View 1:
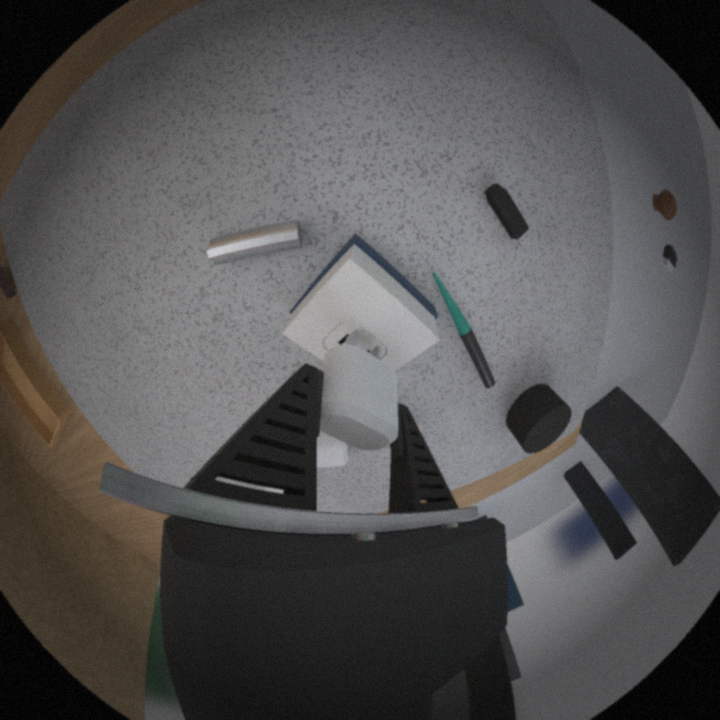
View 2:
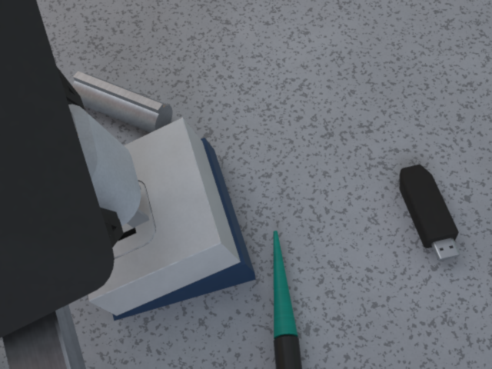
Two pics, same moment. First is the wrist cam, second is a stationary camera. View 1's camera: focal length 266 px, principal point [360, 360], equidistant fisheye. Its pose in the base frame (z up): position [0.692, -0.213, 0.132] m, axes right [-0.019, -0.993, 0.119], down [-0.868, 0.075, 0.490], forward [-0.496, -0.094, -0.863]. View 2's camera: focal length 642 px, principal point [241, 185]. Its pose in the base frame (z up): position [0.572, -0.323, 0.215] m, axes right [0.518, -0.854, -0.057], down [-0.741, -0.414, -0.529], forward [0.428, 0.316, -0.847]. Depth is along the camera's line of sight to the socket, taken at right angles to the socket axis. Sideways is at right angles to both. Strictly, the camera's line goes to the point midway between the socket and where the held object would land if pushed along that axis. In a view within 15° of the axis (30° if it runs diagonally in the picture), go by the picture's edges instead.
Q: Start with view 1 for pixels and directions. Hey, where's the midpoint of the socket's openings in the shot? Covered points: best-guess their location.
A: [354, 347]

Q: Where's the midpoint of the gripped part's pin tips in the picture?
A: [363, 341]

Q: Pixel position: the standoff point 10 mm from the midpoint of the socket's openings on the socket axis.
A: [352, 362]

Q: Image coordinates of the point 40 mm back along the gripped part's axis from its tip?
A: [355, 418]

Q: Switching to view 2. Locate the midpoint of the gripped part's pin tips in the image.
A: [137, 206]

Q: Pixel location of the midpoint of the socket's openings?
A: [123, 218]

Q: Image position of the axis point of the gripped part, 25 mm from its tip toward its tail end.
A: [97, 176]

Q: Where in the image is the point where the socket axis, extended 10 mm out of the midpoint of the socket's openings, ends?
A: [108, 207]

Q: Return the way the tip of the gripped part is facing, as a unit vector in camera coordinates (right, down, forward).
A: [0.35, 0.40, 0.85]

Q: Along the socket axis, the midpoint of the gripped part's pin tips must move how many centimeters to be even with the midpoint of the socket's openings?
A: 0.2 cm

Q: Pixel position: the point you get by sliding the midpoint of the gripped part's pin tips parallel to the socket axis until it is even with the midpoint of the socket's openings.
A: [140, 209]

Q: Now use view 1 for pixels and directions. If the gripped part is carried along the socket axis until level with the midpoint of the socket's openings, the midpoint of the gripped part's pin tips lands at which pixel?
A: [364, 338]

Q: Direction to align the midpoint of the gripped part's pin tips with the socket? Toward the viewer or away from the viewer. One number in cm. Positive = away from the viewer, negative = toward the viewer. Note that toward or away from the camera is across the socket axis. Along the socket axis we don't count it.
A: 0.6

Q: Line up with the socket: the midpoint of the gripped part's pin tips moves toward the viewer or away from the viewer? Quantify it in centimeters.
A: away, 0.6 cm

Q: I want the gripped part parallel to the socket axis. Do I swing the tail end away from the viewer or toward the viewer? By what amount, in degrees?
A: toward, 1.7°

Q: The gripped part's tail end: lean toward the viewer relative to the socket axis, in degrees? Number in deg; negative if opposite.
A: -1.7

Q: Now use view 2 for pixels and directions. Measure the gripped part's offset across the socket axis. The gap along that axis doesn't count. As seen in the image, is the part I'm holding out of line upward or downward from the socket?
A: upward

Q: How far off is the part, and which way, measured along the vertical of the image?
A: 6 mm toward the top

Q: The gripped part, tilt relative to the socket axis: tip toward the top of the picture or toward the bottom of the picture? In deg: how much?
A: up, 1.7°

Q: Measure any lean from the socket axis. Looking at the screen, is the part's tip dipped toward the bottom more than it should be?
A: No
